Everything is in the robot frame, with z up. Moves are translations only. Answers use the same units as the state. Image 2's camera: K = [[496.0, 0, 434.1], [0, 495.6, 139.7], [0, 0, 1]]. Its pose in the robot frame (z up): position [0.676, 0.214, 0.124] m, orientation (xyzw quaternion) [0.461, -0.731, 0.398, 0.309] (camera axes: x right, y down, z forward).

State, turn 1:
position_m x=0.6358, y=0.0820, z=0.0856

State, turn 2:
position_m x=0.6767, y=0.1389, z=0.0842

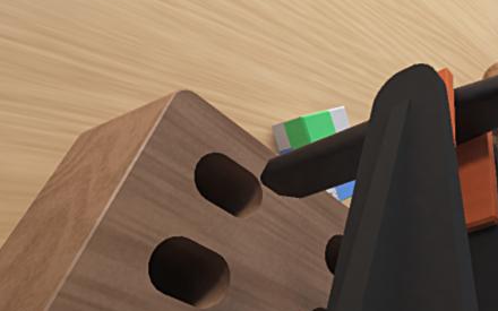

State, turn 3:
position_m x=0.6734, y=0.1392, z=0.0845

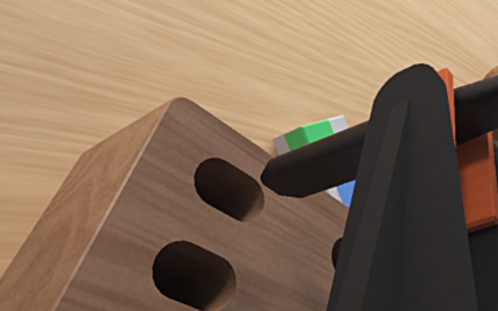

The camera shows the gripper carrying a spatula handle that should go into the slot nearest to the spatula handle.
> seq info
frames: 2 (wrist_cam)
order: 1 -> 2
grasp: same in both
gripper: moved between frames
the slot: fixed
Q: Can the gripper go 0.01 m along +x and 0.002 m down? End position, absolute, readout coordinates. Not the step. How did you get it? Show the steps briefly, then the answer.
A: Now at x=0.6734, y=0.1392, z=0.0845
Move by x=0.0100, y=0.0000, z=-0.0020
x: 0.6734 + 0.0100 = 0.6834
y: 0.1392 + 0.0000 = 0.1392
z: 0.0845 - 0.0020 = 0.0825
Answer: x=0.6834, y=0.1392, z=0.0825
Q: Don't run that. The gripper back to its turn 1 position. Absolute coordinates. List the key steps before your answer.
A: Now at x=0.6734, y=0.1392, z=0.0845
Move by x=-0.0376, y=-0.0572, z=0.0011
x: 0.6734 - 0.0376 = 0.6358
y: 0.1392 - 0.0572 = 0.0820
z: 0.0845 + 0.0011 = 0.0856
Answer: x=0.6358, y=0.0820, z=0.0856
